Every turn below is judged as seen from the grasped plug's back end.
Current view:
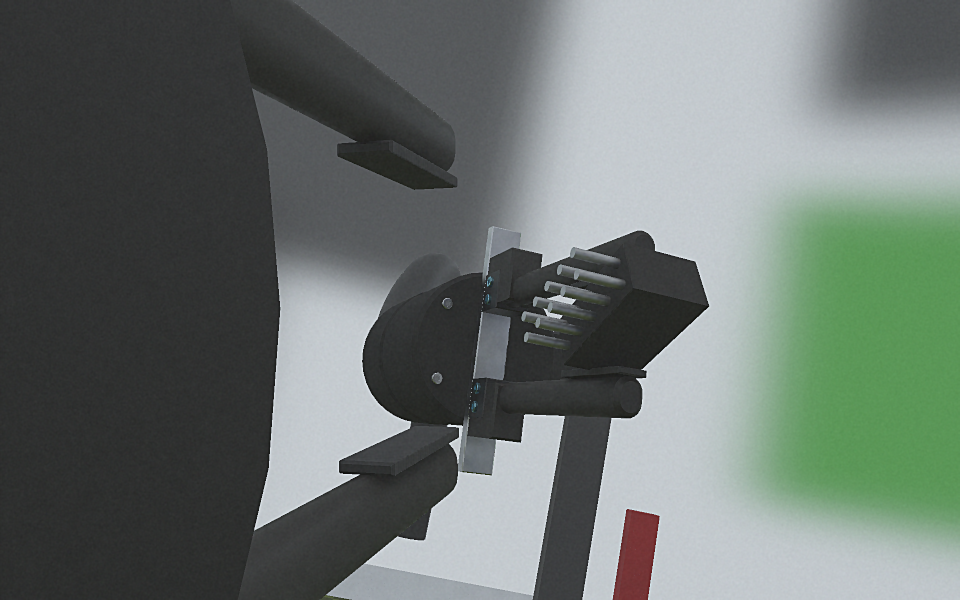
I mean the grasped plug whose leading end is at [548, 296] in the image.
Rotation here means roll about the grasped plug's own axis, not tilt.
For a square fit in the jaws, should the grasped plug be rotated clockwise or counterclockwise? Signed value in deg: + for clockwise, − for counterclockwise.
-29
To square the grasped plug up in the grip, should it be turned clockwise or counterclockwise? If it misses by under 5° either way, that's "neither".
Counterclockwise
